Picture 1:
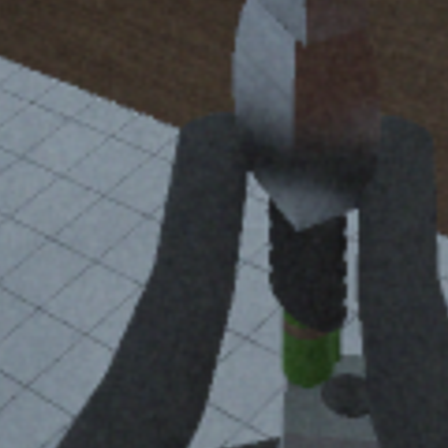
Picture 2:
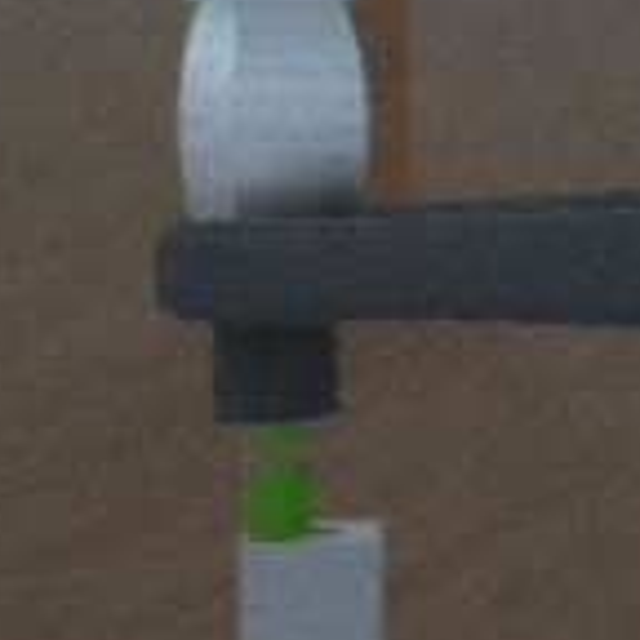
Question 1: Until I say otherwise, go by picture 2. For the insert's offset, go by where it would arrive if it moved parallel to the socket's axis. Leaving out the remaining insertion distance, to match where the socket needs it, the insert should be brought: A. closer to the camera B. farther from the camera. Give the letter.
B
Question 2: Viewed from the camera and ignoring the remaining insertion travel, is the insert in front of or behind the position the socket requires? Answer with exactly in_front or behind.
in_front
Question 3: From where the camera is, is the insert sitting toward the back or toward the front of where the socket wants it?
front
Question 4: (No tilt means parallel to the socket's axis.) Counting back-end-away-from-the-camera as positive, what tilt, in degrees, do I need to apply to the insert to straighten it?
6 degrees
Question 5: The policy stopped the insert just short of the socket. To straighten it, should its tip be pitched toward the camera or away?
Its tip should be pitched toward the camera.
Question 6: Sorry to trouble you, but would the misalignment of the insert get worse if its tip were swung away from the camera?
Yes
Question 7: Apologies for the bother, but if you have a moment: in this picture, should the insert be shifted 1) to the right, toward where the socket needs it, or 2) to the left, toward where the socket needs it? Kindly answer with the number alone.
1
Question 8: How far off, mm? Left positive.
2.2 mm
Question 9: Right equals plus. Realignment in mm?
2.2 mm
